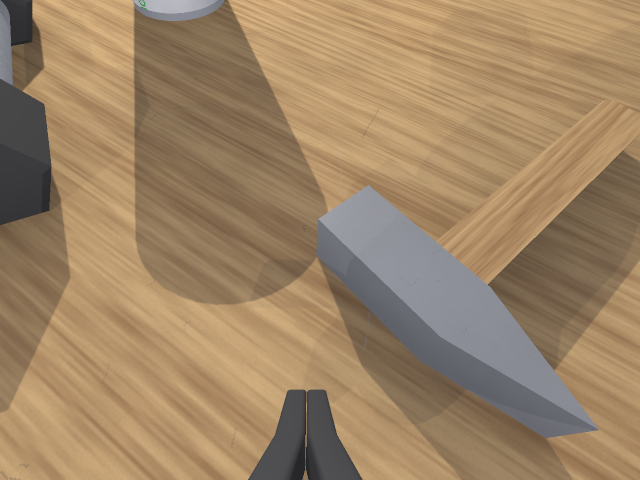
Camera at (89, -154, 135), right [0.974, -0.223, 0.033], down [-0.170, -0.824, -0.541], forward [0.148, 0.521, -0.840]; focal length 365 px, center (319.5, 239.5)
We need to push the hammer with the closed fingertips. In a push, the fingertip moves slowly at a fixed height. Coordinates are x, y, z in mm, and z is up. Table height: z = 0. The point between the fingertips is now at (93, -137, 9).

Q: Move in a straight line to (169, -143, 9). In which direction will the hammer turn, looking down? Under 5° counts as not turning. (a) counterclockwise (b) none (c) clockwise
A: a

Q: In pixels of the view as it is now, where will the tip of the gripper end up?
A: (530, 373)

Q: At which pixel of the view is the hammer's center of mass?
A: (430, 281)

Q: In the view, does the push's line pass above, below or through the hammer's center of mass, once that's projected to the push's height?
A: Below it

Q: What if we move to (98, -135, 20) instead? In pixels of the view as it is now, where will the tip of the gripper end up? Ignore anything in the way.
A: (321, 391)

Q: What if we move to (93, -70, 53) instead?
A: (263, 158)
